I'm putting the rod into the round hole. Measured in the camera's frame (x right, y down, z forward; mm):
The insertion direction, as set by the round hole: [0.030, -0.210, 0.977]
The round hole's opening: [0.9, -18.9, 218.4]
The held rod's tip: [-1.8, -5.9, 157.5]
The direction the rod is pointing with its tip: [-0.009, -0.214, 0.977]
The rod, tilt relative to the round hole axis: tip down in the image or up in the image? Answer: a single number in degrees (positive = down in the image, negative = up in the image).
0

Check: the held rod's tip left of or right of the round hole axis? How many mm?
left, 0.8 mm

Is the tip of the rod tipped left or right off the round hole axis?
left
